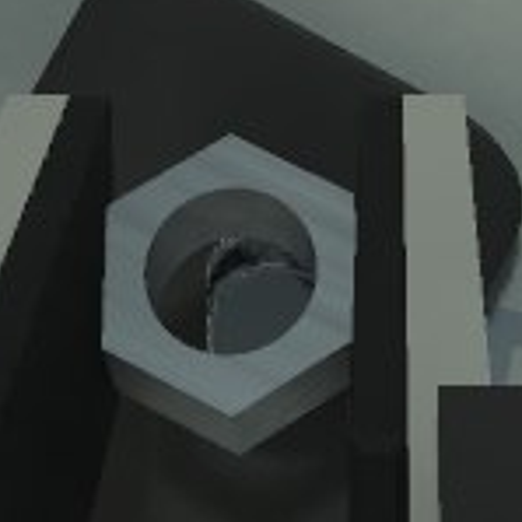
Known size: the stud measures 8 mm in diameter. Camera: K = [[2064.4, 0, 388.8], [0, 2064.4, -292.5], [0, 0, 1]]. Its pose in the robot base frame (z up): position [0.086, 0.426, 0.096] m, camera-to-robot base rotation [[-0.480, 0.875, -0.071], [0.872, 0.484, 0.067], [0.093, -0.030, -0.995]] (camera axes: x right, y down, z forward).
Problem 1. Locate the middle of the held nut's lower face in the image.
(238, 315)

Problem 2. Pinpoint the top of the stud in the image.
(276, 336)

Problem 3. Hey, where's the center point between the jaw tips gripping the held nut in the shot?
(238, 250)

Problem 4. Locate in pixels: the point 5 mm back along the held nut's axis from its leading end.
(232, 282)

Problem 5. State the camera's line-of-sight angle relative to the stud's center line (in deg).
15.3°

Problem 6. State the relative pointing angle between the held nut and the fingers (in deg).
46.9°

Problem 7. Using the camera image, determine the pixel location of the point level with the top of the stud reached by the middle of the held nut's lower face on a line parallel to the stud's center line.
(236, 290)

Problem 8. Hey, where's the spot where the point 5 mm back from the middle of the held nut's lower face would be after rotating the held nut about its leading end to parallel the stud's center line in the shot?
(240, 341)

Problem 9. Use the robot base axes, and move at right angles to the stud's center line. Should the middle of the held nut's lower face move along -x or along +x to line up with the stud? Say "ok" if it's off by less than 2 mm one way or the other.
ok

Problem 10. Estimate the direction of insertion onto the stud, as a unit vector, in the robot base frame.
[0.00, 0.00, -1.00]

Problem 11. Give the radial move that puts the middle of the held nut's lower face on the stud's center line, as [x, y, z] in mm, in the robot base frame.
[1.2, 3.2, 0.0]

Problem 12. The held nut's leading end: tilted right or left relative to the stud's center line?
Right

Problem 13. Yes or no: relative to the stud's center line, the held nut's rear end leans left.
Yes

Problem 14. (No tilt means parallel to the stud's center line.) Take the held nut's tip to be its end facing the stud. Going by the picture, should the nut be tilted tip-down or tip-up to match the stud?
tip-up

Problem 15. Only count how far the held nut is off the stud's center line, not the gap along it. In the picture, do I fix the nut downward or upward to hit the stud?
Fix it downward in the picture.

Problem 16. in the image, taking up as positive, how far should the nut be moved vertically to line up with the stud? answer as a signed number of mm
-2.6 mm
